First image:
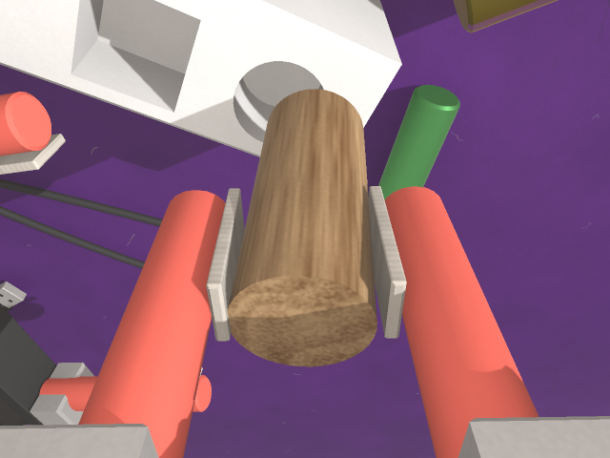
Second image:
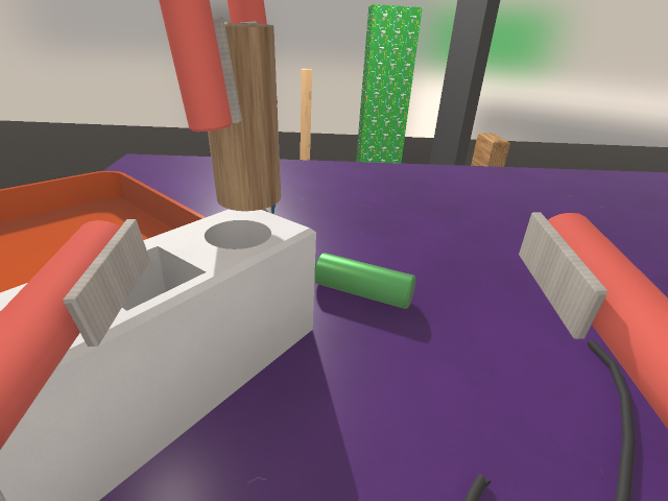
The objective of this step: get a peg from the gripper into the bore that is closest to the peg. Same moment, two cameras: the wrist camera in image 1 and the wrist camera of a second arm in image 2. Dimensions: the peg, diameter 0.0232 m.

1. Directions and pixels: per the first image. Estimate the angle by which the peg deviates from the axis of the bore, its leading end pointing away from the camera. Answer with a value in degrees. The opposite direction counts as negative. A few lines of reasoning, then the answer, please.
If it were straight, the peg would be seen about 32° from end-on
It's seen about 31° from end-on
Its back end leans 32 - 31 = 1° nearer to the camera, so its leading end points further from the camera
Final answer: 1

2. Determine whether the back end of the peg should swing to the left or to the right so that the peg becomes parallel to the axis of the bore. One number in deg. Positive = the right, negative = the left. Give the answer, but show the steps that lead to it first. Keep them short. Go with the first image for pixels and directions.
Leading end at (314, 134)
50 mm back along its center line: (303, 297)
If it were straight, that would be at (320, 300)
The difference has a component of 17.4 px to the left
At about 6.13 px/mm, that's 17.4 / 6.13 = 2.8 mm
Its back end leans asin(2.8 / 50) = 3° that way, so its leading end points to the right
Final answer: 3

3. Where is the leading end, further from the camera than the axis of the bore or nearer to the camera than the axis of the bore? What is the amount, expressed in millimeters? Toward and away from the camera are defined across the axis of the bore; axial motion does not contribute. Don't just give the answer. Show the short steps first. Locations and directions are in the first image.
The first image: leading end at (314, 134), bore at (280, 106)
The second image: leading end at (249, 197), bore at (238, 233)
Let g be the gap along the axis, d the offset away from the first image's camera, and s the offset to the right in the first image
s ≈ 8.6 mm
In the first image it looks 5.8 mm out along the axis: 0.49 g + 0.87 d - 0.06 s = 5.8
In the second image it looks 13.1 mm out along the axis: 0.9 g - 0.2 d + 0.39 s = 13.1
Solving: g = 11.1 mm, d = 1.0 mm
Final answer: 1.0 mm further
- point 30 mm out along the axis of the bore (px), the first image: (275, 178)
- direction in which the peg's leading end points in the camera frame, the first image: [0.05, -0.68, 0.74]
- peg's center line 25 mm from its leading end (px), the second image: (243, 128)
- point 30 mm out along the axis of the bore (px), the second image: (232, 151)
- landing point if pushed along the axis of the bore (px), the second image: (250, 224)
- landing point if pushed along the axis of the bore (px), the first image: (314, 110)

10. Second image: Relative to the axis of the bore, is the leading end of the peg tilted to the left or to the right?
right

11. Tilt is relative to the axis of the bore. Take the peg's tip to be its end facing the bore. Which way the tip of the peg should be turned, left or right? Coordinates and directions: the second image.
It should be turned to the left.

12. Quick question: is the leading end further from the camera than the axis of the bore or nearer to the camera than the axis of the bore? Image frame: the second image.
further

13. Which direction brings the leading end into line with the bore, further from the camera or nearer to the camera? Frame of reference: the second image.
nearer
